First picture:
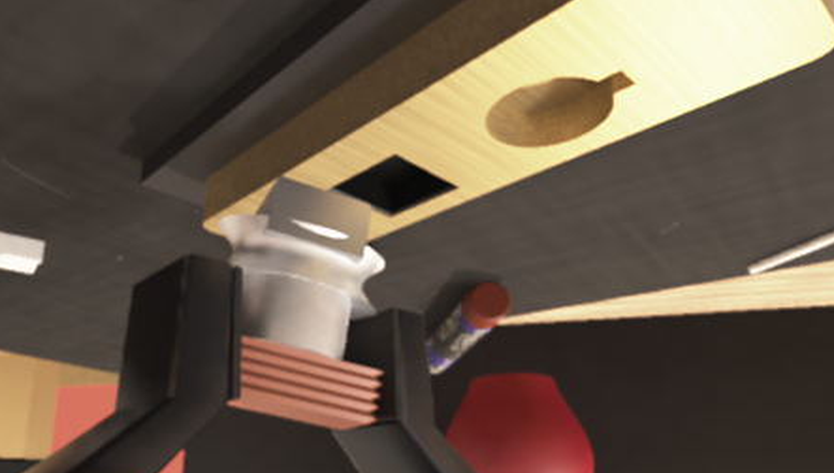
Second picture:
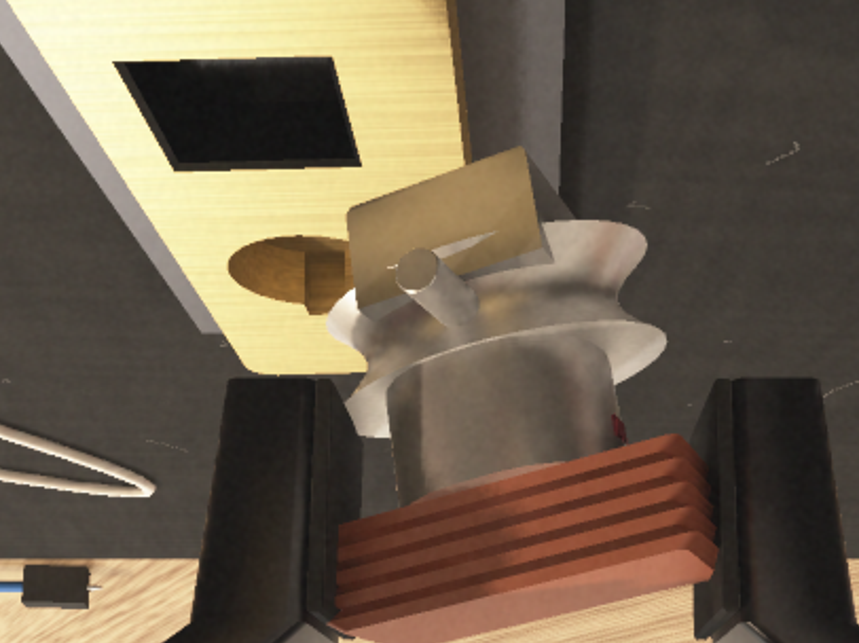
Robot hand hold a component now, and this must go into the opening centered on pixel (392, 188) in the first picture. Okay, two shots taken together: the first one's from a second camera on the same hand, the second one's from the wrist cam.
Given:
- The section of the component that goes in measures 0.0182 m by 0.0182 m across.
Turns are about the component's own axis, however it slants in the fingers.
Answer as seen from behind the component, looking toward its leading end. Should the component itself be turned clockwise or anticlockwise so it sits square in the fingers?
clockwise
